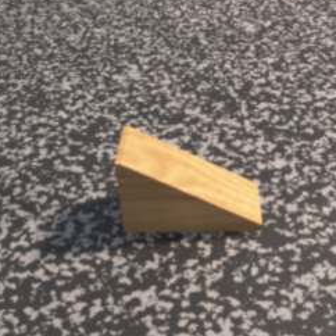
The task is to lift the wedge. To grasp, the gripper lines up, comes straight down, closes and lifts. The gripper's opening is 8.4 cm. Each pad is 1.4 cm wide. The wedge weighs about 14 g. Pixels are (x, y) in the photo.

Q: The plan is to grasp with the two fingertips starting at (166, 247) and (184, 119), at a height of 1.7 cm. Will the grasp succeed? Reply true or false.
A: true
